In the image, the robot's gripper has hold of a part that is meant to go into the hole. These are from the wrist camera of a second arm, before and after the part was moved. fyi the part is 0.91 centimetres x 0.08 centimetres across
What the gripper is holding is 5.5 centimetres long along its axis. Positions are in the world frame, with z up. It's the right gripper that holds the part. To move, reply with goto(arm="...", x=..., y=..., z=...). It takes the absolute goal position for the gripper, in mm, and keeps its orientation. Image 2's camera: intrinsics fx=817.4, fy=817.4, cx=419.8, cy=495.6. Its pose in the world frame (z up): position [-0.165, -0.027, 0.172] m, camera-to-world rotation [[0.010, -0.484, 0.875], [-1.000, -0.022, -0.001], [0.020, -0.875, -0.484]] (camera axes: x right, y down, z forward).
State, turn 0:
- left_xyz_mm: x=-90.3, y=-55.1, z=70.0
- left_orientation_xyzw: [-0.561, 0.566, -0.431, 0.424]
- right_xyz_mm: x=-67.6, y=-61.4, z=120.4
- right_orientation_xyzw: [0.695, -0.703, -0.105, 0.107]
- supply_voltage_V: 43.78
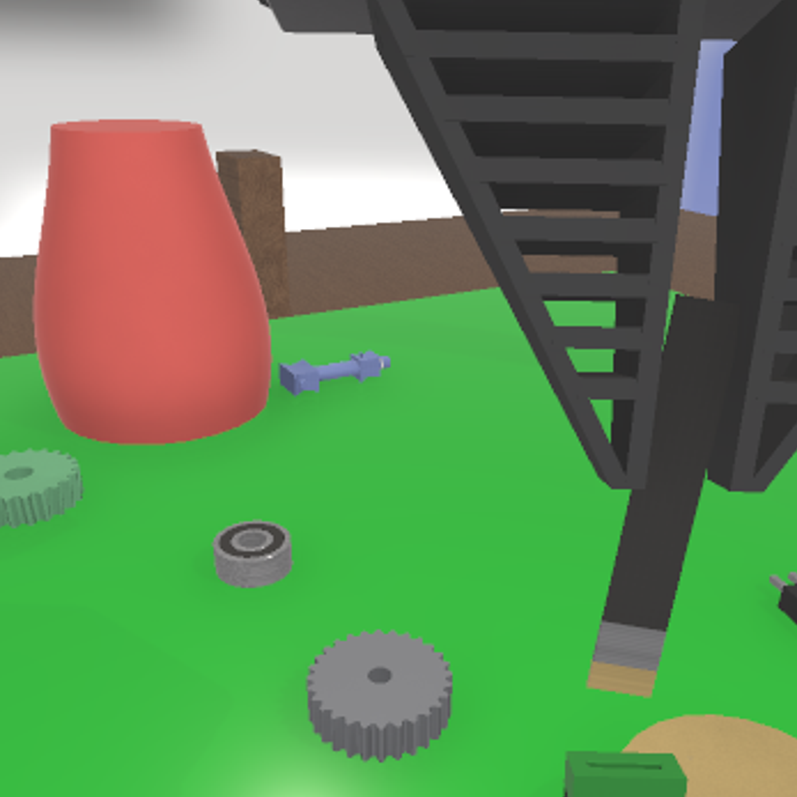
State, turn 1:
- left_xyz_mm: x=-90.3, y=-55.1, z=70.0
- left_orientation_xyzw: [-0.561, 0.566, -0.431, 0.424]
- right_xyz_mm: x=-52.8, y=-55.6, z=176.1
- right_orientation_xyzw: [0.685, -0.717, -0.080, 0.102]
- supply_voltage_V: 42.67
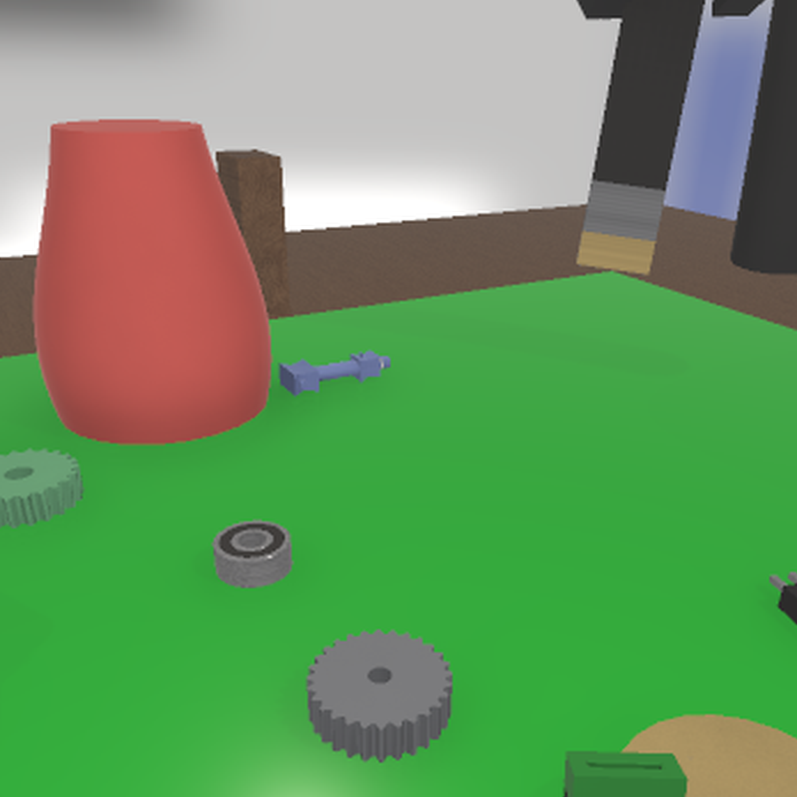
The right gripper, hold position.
goto(arm="right", x=-52.8, y=-55.6, z=176.1)
